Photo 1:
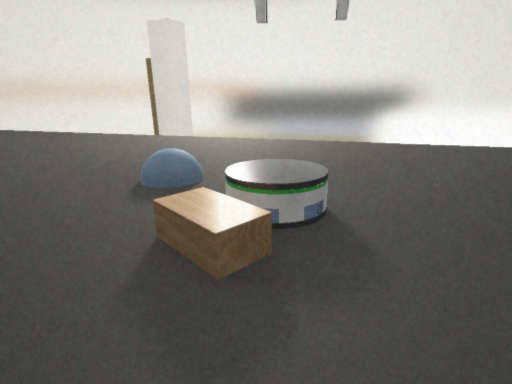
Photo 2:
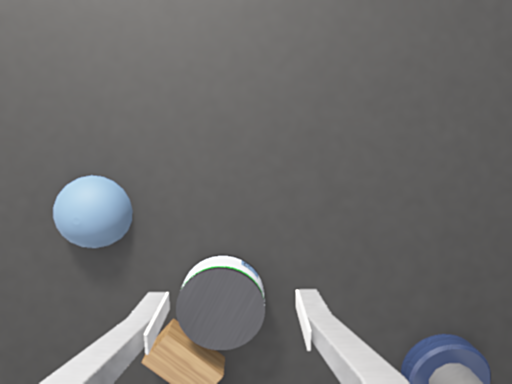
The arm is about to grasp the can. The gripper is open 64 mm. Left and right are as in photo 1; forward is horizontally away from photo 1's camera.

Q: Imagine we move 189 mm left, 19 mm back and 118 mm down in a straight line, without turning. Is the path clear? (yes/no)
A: yes
